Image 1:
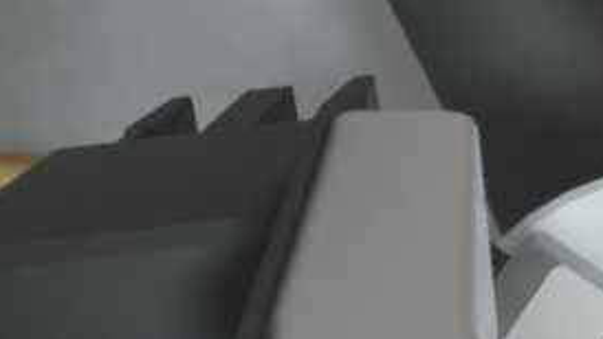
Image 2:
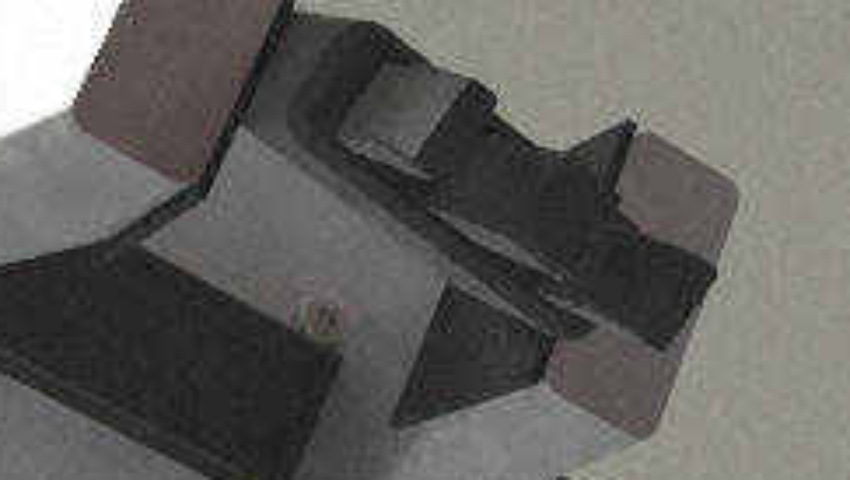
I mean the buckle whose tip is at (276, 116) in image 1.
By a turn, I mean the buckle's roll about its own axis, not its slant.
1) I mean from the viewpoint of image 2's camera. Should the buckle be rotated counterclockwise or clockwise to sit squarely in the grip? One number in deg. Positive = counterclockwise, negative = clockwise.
7

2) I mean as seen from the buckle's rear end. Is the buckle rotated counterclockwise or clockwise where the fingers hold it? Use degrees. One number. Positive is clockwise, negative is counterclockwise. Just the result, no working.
-7

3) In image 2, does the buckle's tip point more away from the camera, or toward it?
toward

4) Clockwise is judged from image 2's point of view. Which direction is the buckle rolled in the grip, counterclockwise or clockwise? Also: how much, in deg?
clockwise, 7°

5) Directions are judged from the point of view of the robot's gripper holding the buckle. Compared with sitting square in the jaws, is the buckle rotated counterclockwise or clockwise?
counterclockwise
